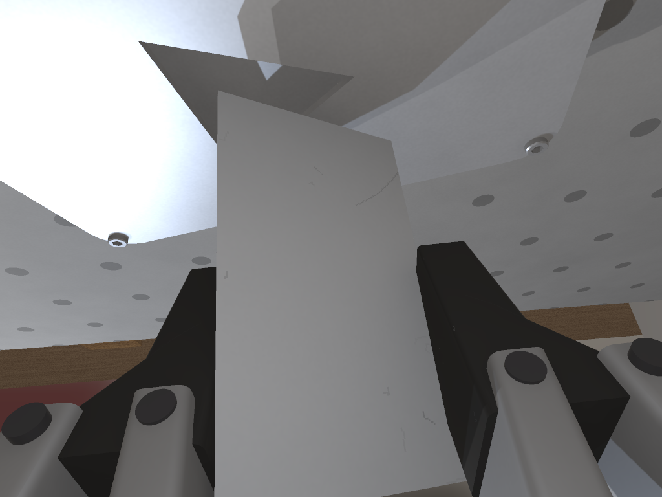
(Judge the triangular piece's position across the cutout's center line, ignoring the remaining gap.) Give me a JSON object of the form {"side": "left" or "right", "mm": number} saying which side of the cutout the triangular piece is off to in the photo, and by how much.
{"side": "right", "mm": 9.3}

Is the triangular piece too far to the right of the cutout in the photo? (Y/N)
Y

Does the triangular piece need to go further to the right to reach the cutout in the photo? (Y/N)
N

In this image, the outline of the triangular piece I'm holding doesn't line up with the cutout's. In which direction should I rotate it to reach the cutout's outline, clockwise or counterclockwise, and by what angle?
Counterclockwise, 12°.

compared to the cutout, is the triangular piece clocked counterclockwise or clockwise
clockwise

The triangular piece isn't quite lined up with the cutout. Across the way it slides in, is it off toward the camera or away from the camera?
away

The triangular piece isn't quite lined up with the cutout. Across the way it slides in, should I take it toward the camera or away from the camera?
toward
